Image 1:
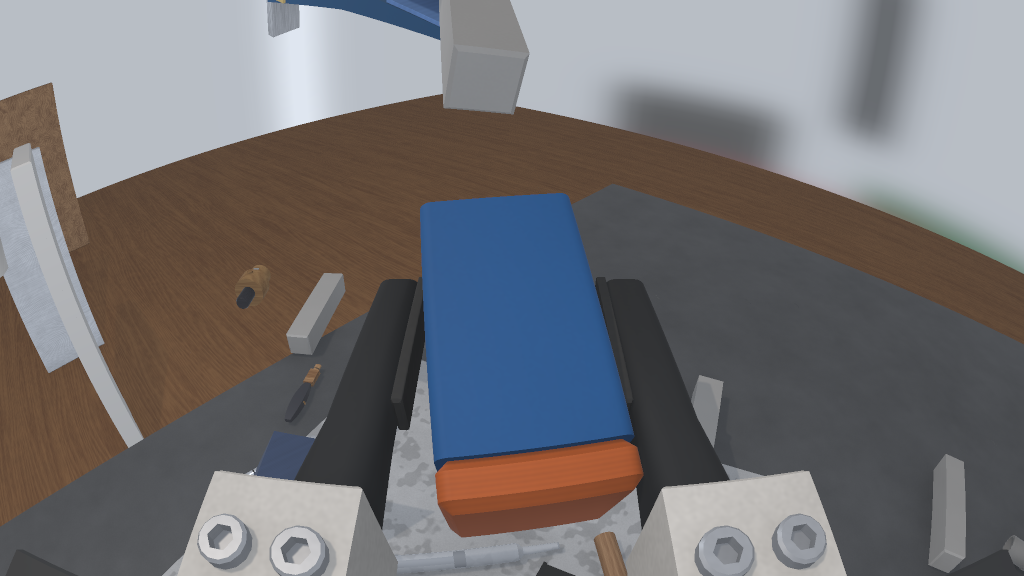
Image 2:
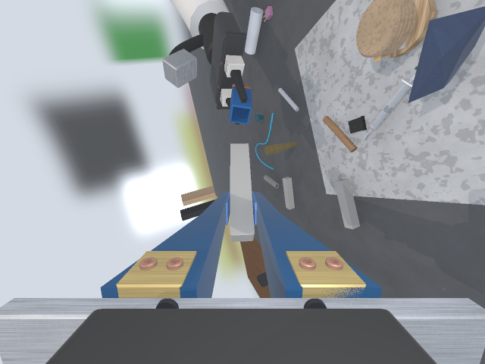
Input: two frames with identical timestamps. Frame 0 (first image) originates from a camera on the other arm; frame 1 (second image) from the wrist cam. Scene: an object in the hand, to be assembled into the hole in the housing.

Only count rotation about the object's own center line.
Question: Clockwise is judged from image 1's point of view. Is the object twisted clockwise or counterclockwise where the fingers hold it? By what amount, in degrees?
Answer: 0 deg
